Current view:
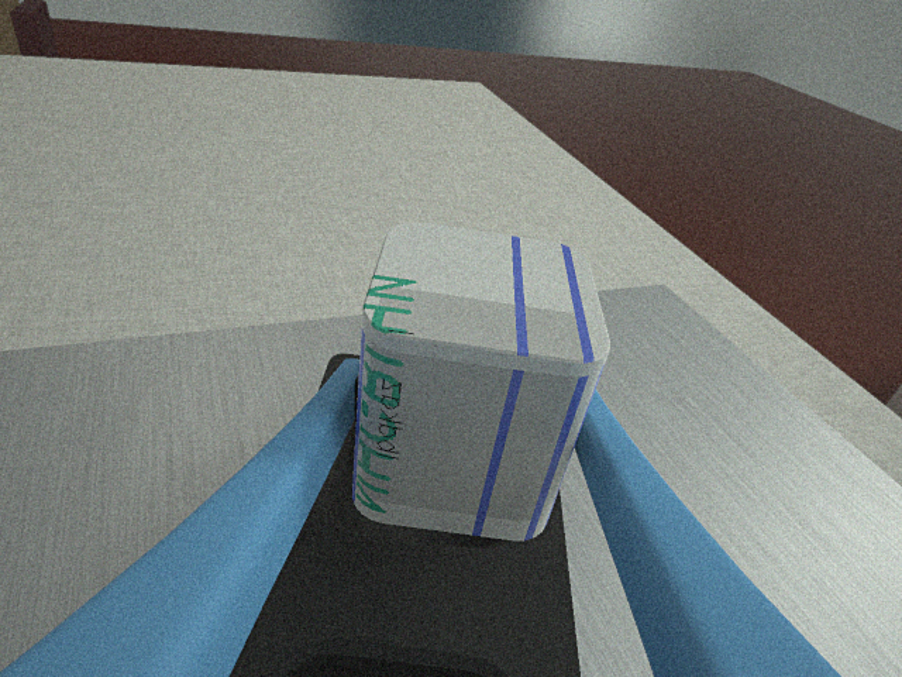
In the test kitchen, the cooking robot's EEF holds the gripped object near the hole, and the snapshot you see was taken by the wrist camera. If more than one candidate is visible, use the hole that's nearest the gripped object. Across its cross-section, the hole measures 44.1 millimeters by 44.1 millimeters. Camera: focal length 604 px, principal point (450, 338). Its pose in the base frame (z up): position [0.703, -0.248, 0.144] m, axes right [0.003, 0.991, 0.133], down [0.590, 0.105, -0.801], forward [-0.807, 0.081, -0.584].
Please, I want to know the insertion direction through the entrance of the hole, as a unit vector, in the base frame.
[0.00, 0.00, -1.00]

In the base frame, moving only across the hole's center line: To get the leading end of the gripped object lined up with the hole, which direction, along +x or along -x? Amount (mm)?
-x, 17.7 mm

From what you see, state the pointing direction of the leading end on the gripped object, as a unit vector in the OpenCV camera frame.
[-0.13, 0.80, 0.58]

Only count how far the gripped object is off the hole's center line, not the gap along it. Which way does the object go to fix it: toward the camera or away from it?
Away from the camera, 17.1 mm.

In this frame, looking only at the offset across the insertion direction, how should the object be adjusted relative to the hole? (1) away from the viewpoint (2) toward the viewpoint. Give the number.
1

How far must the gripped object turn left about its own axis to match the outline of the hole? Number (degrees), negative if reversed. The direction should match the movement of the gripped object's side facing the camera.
0.0

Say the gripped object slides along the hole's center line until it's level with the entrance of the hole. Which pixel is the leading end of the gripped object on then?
(440, 521)

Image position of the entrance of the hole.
(426, 461)

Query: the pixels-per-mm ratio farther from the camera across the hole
3.0

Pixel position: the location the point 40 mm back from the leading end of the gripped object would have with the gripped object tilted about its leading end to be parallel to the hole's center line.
(485, 294)

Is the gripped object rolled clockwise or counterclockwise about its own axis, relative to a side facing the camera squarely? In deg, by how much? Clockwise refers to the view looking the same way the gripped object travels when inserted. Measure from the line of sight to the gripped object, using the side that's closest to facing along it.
Counterclockwise, 5.2°

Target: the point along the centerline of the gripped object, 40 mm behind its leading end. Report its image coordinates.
(485, 294)

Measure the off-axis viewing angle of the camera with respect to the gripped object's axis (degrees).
43.4°

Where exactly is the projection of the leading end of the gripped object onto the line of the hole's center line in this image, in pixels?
(436, 397)

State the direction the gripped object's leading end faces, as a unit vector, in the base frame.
[0.00, 0.00, -1.00]

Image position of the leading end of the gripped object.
(453, 456)

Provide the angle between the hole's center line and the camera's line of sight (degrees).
42.5°

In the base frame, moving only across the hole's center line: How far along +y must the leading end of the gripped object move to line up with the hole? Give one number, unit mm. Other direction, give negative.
-3.9
